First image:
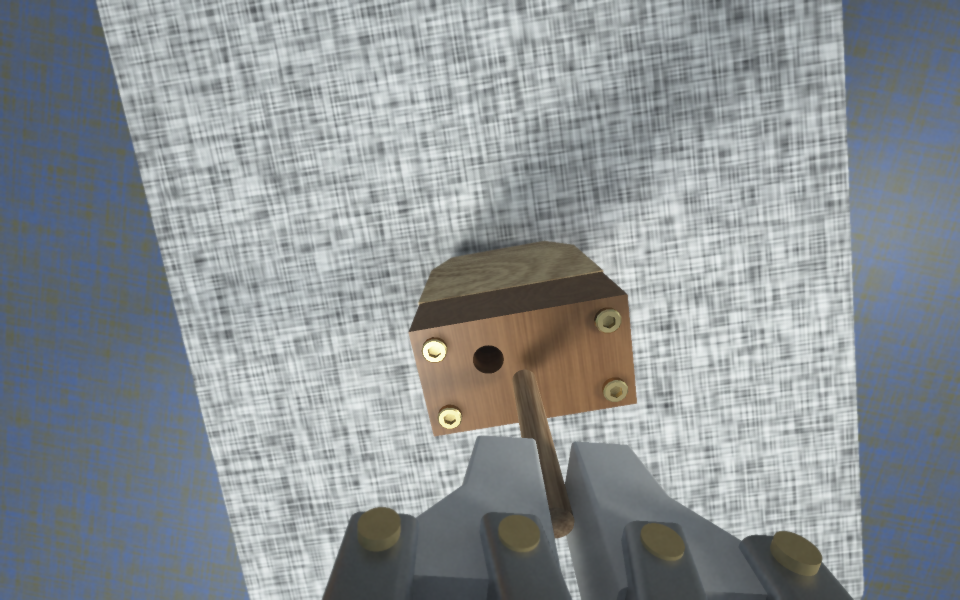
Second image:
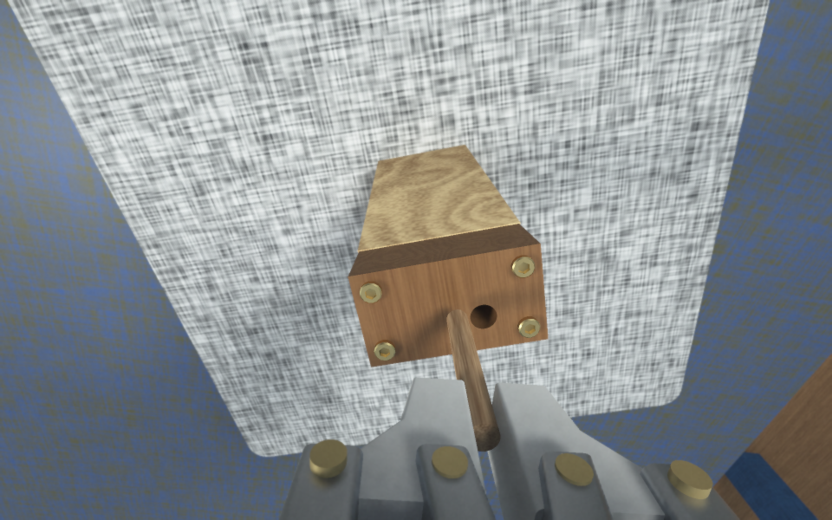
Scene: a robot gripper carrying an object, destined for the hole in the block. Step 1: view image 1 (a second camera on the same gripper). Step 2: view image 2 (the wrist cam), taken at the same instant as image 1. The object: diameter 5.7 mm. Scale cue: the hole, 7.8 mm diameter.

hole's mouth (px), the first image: (488, 359)
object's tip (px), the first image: (524, 380)
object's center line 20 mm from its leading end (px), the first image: (534, 429)
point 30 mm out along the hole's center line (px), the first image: (492, 427)
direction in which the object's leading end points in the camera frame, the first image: [-0.01, -0.31, 0.95]
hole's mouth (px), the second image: (483, 316)
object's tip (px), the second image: (457, 319)
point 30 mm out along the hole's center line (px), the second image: (506, 380)
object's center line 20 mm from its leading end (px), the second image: (466, 359)
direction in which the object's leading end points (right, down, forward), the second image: [0.00, -0.31, 0.95]
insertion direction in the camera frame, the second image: [0.00, -0.32, 0.95]
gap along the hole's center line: 6.2 mm
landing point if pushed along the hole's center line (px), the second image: (454, 308)
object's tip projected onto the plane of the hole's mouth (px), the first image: (521, 368)
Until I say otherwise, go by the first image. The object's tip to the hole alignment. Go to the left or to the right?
left
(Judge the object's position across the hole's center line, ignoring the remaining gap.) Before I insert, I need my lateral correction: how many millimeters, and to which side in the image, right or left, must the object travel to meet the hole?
7.9 mm, left
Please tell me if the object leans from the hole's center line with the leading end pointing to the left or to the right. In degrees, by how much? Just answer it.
0°
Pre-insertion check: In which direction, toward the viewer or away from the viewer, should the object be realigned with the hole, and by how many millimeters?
Toward the viewer, 3.7 mm
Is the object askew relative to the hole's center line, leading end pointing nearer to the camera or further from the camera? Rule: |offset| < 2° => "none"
none
